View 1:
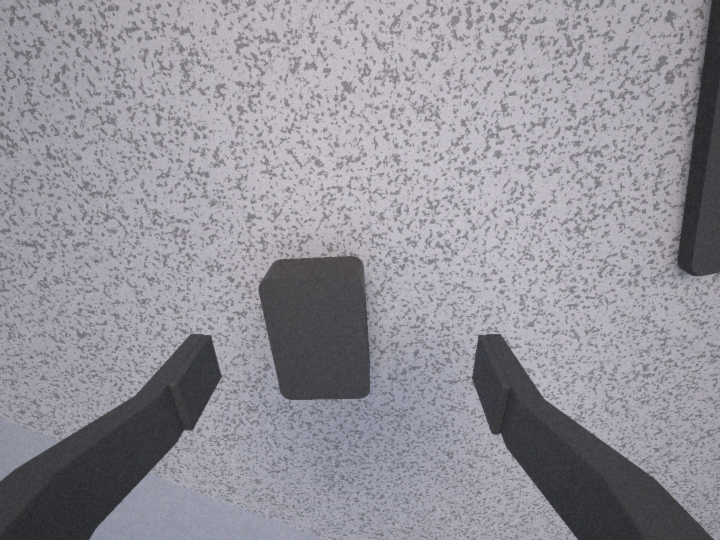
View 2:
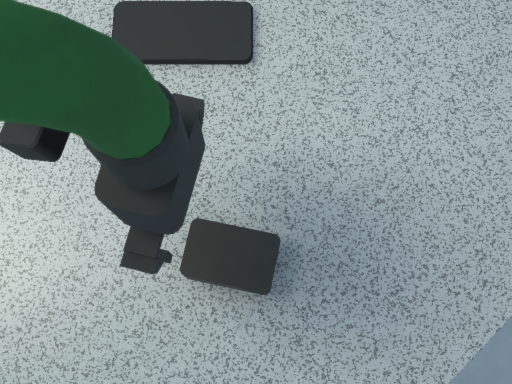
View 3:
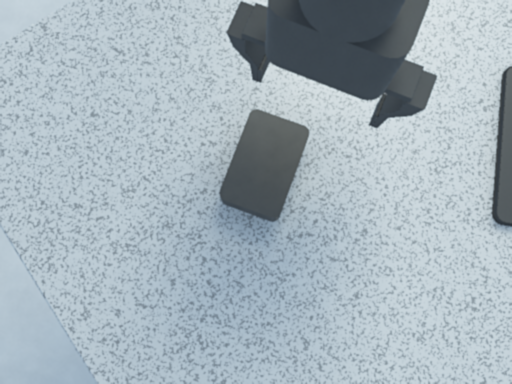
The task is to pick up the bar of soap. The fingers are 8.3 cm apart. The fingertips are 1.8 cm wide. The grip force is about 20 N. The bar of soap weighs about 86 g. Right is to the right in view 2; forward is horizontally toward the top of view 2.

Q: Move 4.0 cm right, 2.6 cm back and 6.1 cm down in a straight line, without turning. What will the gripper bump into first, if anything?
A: Nothing
